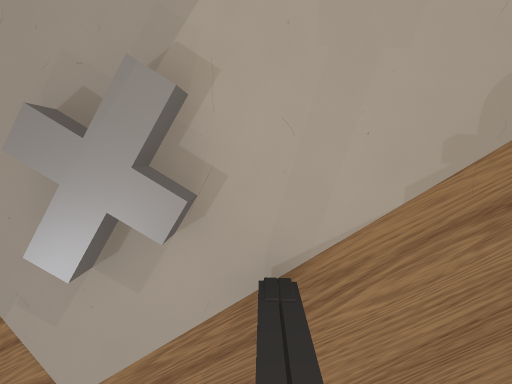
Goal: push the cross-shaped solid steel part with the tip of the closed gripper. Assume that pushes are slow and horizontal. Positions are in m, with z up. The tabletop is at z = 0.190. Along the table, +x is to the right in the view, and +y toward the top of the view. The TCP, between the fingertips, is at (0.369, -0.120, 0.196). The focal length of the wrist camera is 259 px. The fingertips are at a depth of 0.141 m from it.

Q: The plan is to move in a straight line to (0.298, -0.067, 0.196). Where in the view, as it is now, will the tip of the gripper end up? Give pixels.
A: (141, 196)

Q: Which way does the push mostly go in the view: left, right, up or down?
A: left

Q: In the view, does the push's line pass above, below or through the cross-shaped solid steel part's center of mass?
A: Through it

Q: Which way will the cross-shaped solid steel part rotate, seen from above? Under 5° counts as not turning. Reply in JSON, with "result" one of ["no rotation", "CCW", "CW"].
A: {"result": "no rotation"}

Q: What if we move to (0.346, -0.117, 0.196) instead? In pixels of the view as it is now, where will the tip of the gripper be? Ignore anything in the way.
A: (234, 286)

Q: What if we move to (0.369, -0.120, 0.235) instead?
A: (282, 345)
